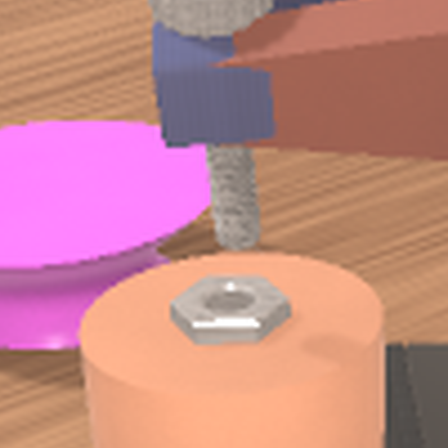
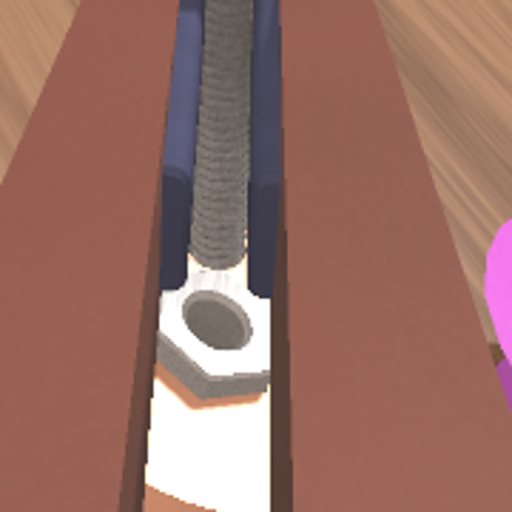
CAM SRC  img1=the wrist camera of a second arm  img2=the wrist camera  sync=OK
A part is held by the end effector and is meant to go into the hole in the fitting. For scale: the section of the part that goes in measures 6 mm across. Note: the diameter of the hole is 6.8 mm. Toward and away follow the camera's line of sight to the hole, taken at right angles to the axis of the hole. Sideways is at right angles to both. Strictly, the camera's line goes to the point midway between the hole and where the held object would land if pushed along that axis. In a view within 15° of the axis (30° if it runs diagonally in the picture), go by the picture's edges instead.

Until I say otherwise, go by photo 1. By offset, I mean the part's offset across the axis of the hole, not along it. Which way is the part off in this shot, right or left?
It's off to the right.

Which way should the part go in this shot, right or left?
It should go left.

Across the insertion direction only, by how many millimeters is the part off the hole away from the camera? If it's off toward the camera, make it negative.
-3.9 mm

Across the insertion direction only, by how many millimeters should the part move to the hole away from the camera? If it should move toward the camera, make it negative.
+3.9 mm

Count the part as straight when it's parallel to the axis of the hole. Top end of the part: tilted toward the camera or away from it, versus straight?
Toward
